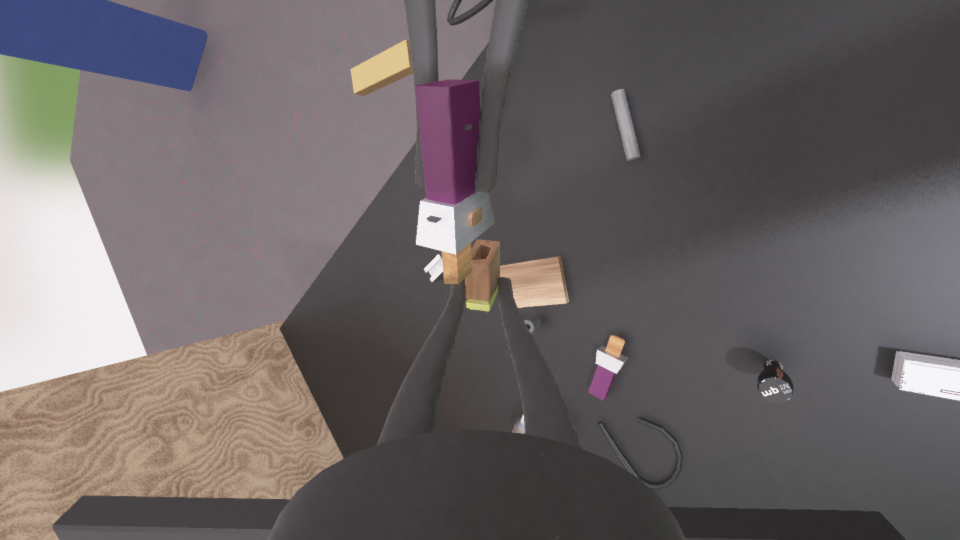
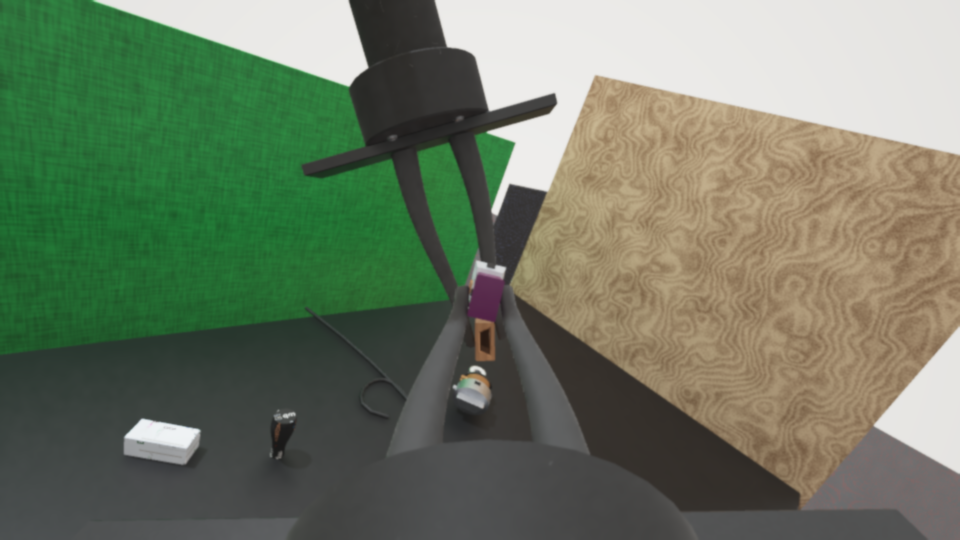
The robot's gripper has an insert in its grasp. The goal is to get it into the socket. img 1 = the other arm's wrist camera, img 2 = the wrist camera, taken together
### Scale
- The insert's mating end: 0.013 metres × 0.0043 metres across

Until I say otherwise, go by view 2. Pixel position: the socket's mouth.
(484, 341)

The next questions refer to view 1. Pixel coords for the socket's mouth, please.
(482, 251)

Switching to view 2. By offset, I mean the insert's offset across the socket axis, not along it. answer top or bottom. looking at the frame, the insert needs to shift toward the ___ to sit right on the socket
bottom

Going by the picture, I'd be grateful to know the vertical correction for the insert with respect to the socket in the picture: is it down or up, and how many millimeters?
Down, 29.6 mm

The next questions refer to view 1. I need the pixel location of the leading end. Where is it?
(460, 276)

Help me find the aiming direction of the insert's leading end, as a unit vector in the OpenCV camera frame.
[0.03, 0.86, 0.51]

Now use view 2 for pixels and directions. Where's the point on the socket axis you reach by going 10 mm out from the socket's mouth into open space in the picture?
(485, 345)

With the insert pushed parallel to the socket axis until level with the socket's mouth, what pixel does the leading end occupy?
(484, 286)

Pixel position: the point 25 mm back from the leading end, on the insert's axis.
(485, 290)

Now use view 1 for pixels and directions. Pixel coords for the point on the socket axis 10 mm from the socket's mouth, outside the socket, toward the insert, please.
(482, 229)

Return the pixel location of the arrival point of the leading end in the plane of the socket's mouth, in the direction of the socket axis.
(460, 290)

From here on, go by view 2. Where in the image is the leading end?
(484, 287)

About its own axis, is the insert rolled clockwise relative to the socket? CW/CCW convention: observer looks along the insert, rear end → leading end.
yes

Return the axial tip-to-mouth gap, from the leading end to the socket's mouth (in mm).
5.9

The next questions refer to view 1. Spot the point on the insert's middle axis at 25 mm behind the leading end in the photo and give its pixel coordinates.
(455, 208)
